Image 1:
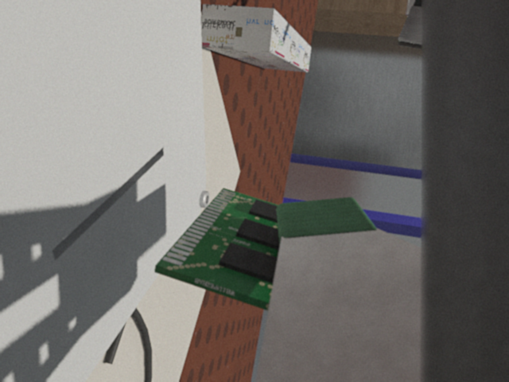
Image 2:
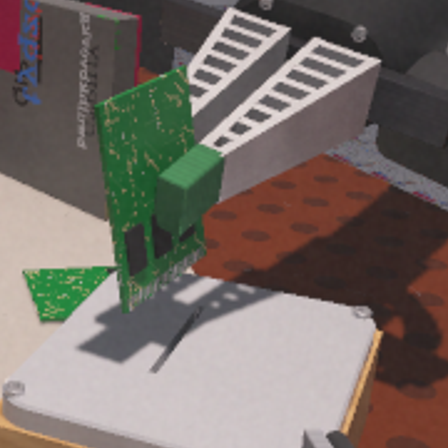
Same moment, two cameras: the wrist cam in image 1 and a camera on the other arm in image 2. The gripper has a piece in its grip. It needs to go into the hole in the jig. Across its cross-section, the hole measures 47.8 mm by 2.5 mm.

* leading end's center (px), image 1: (195, 220)
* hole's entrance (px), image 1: (119, 193)
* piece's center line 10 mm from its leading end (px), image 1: (237, 234)
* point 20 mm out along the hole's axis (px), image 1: (202, 206)
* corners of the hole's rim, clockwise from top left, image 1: (52, 250), (163, 146), (163, 155), (54, 260)
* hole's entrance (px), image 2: (178, 337)
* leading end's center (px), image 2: (166, 282)
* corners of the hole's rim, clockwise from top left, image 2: (198, 305), (205, 307), (156, 373), (148, 371)
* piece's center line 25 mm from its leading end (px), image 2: (157, 203)
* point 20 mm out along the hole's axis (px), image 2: (184, 277)
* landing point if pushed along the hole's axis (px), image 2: (162, 335)
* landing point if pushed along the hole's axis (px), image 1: (124, 209)

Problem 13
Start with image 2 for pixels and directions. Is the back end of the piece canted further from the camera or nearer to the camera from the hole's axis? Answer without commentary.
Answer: further

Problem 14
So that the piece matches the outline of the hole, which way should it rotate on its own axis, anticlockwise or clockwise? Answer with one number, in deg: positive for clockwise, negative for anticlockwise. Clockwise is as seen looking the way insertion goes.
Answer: -12

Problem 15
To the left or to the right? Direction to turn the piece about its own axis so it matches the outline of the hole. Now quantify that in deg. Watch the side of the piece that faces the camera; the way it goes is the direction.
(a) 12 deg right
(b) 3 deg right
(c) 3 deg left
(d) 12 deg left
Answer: a

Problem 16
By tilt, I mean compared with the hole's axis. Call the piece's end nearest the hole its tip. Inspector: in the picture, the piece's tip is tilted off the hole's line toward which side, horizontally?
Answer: Right

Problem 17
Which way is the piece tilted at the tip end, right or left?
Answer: Right

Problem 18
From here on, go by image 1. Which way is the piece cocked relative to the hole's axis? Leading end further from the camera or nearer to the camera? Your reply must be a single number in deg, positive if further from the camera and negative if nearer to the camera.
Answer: -7
